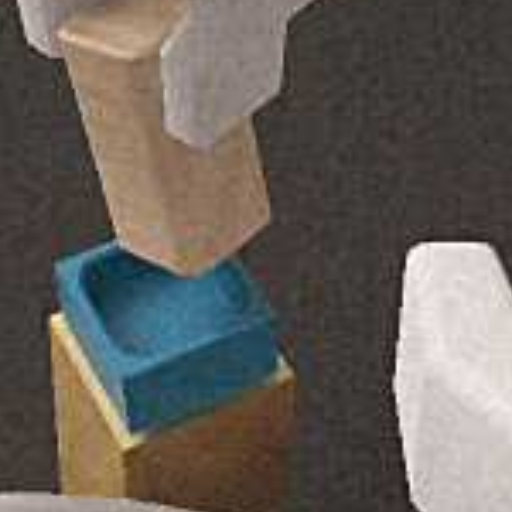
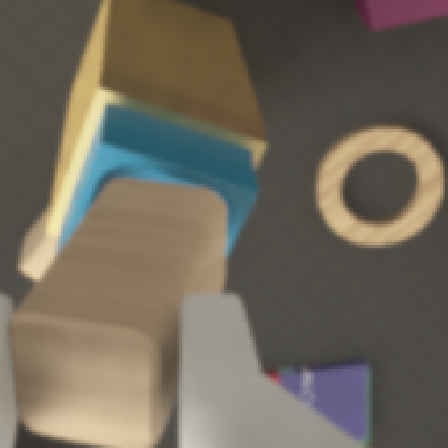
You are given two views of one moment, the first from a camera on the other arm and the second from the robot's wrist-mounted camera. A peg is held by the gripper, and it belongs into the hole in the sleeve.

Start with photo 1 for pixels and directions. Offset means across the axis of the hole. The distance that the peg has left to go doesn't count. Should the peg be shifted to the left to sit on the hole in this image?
Yes
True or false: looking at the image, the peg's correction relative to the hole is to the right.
False
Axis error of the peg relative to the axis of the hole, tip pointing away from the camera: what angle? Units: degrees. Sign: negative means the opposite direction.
-13
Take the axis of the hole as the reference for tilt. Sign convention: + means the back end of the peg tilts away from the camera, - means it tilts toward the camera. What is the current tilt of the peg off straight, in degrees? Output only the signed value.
+13
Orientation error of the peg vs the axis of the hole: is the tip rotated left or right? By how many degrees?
Right, 8°
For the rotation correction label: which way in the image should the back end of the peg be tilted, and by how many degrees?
Right, 8°
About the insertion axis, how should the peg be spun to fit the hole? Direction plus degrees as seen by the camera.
CW 20°
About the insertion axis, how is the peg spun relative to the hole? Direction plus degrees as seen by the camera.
CCW 20°
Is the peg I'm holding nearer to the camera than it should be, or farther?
It's farther than it should be.
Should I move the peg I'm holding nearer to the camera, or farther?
I should move it nearer.
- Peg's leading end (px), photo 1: (195, 232)
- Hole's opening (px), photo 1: (163, 288)
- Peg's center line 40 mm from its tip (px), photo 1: (151, 57)
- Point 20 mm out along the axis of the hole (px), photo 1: (155, 221)
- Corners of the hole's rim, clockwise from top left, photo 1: (72, 267), (194, 219), (256, 309), (129, 363)
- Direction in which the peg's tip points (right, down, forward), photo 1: [0.20, 0.79, 0.58]
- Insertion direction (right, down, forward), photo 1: [0.04, 0.65, 0.76]
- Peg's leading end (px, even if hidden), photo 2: (165, 236)
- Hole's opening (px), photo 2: (152, 234)
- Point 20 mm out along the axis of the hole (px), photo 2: (150, 290)
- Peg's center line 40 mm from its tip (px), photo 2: (100, 354)
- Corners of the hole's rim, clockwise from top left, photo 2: (109, 159), (239, 200), (190, 303), (69, 267)
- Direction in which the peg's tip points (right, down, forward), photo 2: [0.26, -0.54, 0.80]
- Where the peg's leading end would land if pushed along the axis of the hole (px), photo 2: (165, 203)
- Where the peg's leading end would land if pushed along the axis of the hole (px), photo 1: (199, 273)
